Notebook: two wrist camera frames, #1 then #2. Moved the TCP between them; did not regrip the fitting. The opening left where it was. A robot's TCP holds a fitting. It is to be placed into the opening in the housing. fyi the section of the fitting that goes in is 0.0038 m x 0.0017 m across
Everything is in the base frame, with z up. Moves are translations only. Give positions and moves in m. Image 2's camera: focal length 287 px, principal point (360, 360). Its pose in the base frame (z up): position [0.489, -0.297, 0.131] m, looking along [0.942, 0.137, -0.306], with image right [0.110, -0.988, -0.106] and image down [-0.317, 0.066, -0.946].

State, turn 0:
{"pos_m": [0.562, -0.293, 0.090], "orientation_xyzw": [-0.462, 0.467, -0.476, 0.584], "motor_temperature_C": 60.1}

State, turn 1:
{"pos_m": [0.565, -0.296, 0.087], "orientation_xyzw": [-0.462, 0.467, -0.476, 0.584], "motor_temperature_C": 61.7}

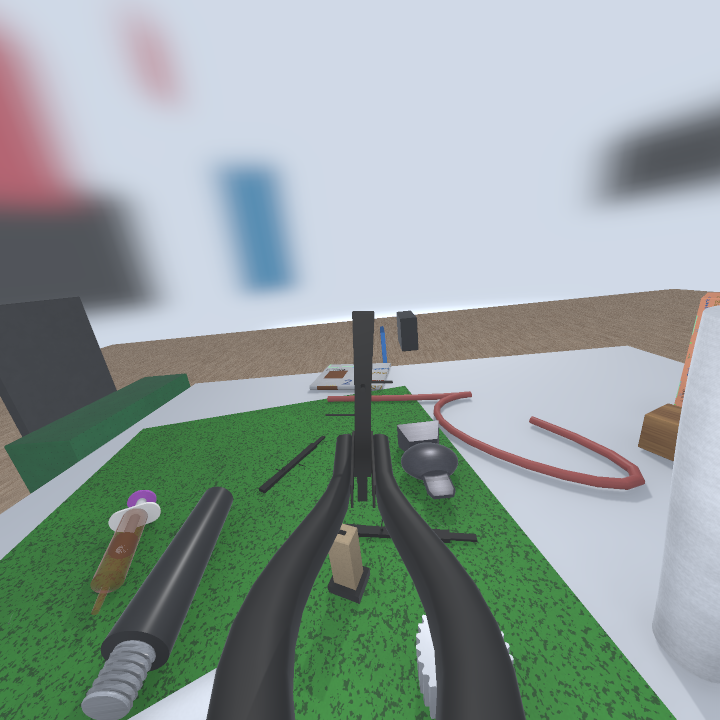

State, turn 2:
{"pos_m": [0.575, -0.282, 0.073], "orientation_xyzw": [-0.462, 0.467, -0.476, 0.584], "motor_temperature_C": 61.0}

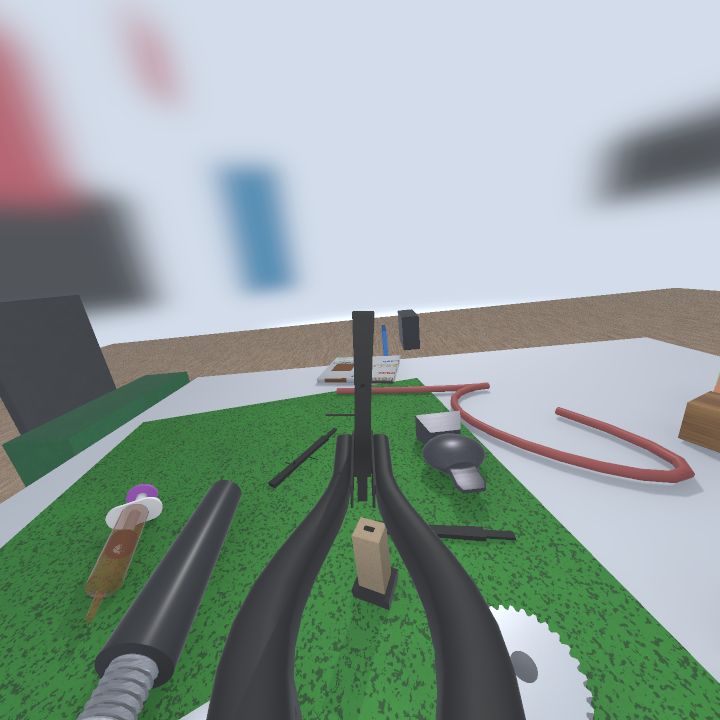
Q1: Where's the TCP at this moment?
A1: [0.575, -0.282, 0.073]
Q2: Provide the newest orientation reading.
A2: [-0.462, 0.467, -0.476, 0.584]
